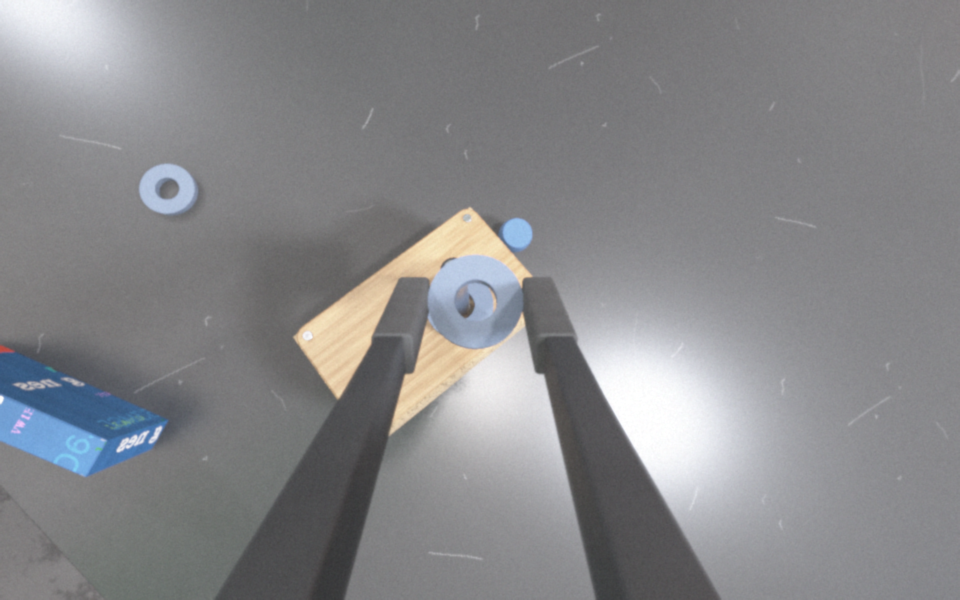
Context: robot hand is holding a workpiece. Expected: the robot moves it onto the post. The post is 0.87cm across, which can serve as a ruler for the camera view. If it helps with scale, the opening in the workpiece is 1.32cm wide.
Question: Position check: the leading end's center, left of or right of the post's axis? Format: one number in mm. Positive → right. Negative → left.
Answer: 5.8

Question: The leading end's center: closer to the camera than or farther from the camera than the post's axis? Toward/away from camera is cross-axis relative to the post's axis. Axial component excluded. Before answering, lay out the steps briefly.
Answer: Leading end at (475, 303), post at (453, 268)
Gap along the axis ≈ 0.9 mm
Pushed straight on, it lands at (475, 303)
Its miss has a component of 38.1 px closer to the camera
Scale that way ≈ 2.97 px/mm
Offset = 38.1 / 2.97 = 12.8 mm
So: closer

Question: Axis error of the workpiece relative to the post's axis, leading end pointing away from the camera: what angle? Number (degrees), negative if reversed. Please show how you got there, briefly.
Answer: If it were straight, the workpiece would be seen about 14° from end-on
It's seen about 12° from end-on
Its rear end leans 14 - 12 = 2° closer to the camera, so its leading end points farther from the camera
So: 2

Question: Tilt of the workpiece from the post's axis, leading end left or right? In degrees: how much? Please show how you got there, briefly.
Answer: Leading end at (475, 303)
10 mm back along its center line: (476, 296)
If it were straight, that would be at (475, 294)
The difference has a component of 0.6 px right
At about 3.39 px/mm, that's 0.6 / 3.39 = 0.2 mm
Its rear end leans asin(0.2 / 10) = 1° that way, so its leading end points left
So: left, 1°
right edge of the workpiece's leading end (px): (521, 297)
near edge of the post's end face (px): (453, 276)
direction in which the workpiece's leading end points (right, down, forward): [-0.02, 0.21, 0.98]
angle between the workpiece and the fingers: 36°
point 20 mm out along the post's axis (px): (448, 245)
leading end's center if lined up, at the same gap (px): (452, 267)
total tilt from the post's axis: 3°
